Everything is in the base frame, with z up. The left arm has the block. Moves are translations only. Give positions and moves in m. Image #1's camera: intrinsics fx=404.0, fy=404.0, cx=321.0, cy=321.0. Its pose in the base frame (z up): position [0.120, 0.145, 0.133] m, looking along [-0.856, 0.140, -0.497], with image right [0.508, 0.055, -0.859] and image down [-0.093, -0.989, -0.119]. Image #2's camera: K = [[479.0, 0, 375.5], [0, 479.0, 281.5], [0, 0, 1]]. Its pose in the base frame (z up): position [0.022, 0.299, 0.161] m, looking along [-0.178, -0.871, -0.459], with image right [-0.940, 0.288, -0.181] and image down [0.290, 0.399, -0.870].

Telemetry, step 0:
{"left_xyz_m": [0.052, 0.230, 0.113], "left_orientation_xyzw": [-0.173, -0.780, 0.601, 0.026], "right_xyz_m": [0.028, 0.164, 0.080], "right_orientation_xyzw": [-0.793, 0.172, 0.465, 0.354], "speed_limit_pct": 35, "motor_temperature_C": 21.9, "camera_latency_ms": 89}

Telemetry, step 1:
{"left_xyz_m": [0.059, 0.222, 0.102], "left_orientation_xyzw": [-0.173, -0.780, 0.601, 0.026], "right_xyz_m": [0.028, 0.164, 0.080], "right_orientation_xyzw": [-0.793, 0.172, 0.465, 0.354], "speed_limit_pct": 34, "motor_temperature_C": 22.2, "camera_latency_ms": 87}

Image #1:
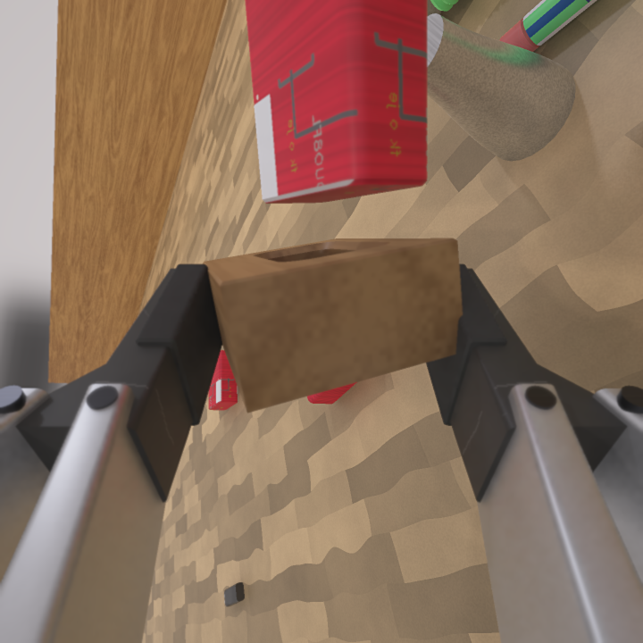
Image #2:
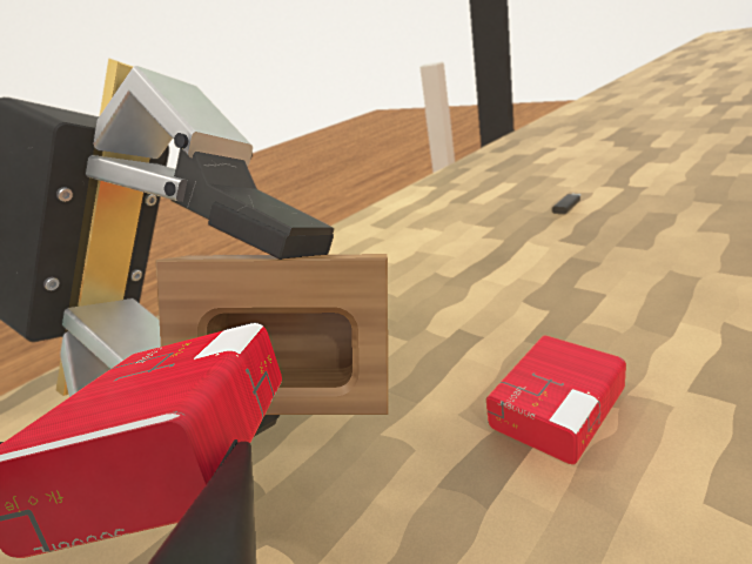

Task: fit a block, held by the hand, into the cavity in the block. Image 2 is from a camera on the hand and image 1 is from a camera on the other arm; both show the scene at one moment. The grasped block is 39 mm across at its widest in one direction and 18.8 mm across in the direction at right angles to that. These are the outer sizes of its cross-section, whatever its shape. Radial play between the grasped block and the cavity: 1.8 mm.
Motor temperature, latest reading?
22.2 C
